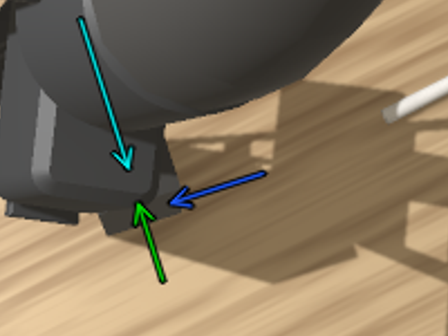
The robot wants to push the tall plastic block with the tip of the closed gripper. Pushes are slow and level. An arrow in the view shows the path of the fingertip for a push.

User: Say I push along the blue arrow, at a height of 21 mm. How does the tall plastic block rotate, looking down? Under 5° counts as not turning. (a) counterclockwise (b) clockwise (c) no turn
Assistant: b
